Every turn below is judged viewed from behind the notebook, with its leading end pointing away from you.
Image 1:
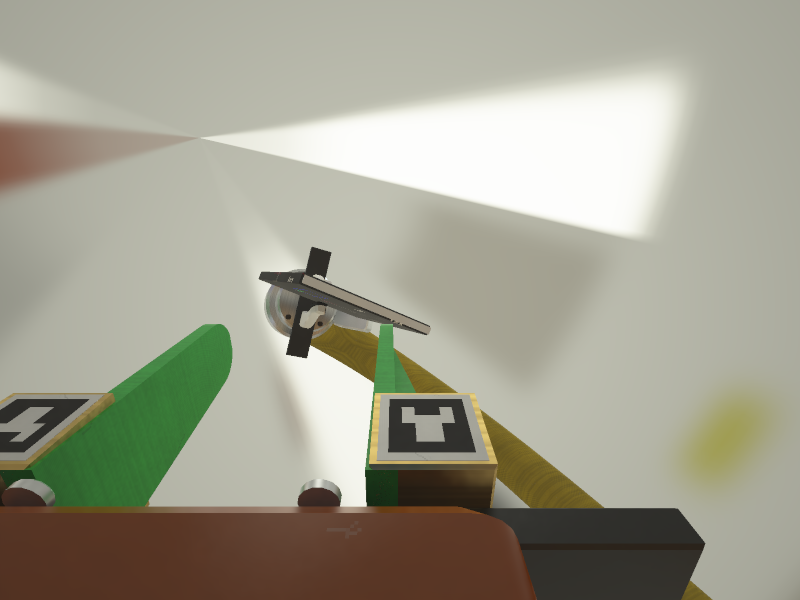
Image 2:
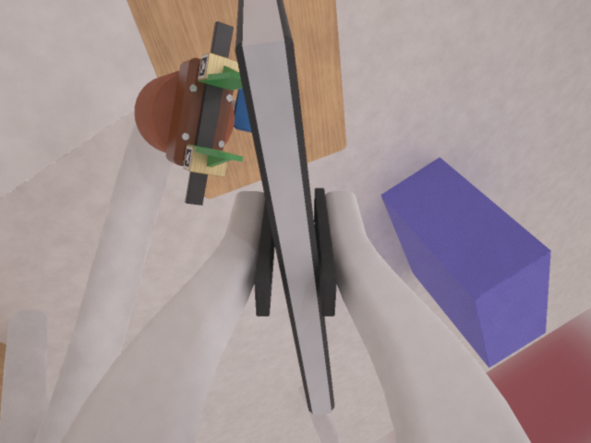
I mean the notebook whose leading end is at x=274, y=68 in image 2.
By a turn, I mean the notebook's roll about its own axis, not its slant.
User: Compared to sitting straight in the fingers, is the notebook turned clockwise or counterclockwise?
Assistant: Counterclockwise
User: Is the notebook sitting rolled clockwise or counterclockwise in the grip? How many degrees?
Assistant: Counterclockwise, 6.5°
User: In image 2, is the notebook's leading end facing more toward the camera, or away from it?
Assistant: Away
